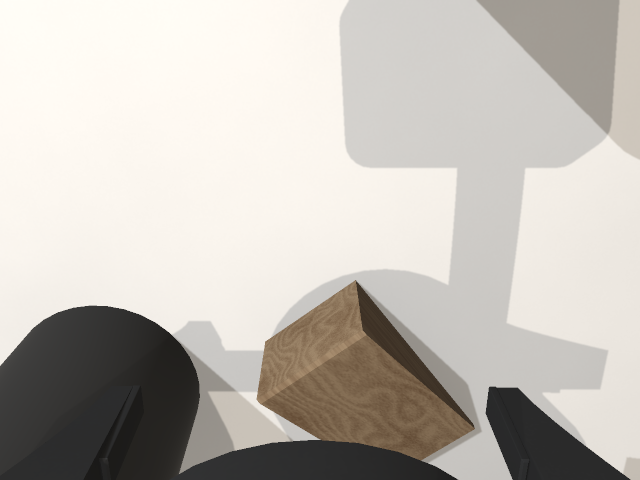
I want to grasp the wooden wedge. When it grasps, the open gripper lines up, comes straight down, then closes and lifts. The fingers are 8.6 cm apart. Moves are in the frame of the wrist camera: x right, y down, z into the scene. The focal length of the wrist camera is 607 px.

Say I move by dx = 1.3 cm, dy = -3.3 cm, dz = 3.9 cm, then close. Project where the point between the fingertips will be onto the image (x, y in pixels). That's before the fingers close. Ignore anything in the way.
(356, 261)

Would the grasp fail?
Yes.
